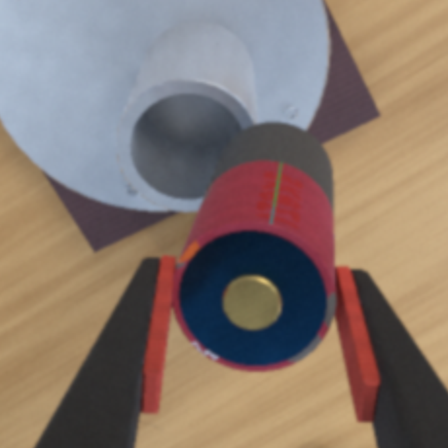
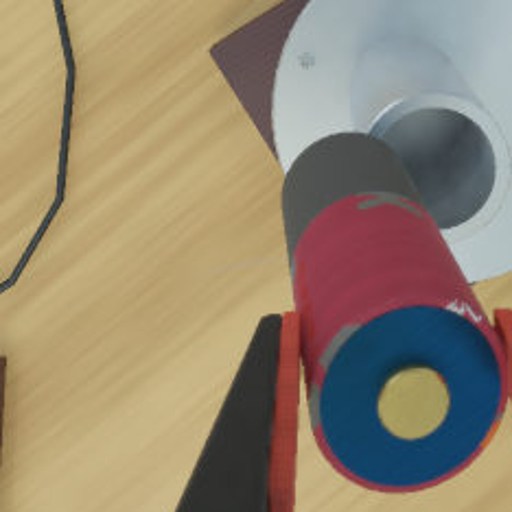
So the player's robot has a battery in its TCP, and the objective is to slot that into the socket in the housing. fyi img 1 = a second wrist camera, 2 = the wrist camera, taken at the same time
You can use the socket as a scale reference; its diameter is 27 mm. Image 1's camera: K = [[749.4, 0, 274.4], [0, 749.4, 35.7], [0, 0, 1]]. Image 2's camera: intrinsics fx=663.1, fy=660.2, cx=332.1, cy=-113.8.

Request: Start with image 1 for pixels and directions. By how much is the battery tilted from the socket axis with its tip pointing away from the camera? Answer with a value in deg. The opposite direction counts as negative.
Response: 4
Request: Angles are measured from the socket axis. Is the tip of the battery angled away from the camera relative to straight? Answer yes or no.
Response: yes
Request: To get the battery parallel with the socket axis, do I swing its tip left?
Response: Yes
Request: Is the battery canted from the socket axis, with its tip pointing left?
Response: No
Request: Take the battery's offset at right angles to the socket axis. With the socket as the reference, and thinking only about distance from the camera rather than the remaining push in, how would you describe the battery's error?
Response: Further from the camera than the target
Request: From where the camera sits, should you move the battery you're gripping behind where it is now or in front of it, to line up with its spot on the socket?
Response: In front
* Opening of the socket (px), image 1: (187, 147)
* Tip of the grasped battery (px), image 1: (274, 177)
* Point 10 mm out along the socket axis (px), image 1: (185, 165)
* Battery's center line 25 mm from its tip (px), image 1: (265, 227)
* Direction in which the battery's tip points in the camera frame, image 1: [0.07, -0.20, 0.98]
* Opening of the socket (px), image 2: (434, 168)
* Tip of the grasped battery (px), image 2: (345, 194)
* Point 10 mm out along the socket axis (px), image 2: (443, 189)
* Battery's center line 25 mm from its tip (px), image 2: (371, 272)
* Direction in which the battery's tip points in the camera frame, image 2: [-0.15, -0.05, 0.99]
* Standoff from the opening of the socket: 12 mm
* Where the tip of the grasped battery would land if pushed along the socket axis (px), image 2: (343, 168)
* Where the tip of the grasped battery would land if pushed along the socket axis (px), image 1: (271, 154)
